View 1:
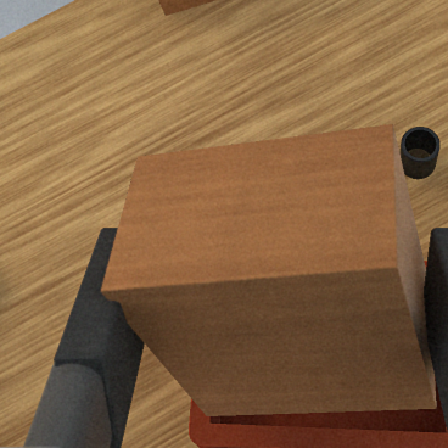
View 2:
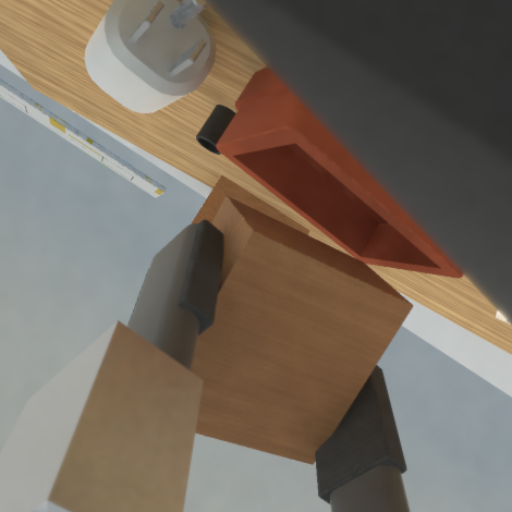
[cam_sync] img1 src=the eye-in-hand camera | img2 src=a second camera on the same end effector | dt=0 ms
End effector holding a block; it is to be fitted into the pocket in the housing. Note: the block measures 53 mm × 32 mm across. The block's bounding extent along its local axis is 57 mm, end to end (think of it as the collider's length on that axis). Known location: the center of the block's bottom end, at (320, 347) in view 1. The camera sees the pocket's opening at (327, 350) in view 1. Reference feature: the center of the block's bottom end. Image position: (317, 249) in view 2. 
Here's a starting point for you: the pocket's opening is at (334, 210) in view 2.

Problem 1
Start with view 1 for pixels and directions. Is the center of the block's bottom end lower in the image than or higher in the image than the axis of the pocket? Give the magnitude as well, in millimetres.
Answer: 0.8 mm lower

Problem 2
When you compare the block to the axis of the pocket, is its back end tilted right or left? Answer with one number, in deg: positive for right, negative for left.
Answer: -9

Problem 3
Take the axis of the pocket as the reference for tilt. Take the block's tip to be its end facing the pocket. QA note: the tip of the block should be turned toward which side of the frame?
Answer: Left

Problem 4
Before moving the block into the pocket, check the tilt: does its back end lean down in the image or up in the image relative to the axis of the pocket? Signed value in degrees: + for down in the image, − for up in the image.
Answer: -20

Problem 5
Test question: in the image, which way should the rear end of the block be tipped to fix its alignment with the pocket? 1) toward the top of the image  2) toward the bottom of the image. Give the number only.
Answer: 2

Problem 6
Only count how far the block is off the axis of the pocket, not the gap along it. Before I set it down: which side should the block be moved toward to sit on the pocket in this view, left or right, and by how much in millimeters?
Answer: Right, 1.1 millimeters

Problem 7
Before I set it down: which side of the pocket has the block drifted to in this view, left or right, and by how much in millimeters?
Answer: Left, 1.1 millimeters

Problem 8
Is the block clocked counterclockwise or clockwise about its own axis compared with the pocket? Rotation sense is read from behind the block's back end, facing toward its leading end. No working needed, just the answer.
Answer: counterclockwise

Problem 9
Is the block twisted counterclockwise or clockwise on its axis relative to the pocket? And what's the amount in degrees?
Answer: 2 degrees counterclockwise
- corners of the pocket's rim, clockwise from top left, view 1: (220, 276), (440, 280), (446, 433), (209, 423)
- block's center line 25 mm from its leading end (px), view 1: (294, 293)
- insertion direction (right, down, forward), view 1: [0.10, 0.37, 0.92]
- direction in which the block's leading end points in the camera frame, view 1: [0.26, 0.65, 0.72]
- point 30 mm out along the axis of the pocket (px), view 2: (283, 300)
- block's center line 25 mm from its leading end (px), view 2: (275, 321)
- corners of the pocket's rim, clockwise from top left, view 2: (232, 155), (295, 143), (441, 268), (360, 257)
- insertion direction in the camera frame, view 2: [0.50, -0.84, 0.21]
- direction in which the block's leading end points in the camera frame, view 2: [0.48, -0.86, -0.17]
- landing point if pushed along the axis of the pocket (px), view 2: (338, 212)
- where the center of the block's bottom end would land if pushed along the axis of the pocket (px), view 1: (323, 353)

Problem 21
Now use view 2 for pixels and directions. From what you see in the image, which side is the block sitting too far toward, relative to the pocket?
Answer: The right

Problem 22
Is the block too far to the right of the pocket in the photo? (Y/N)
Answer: Y
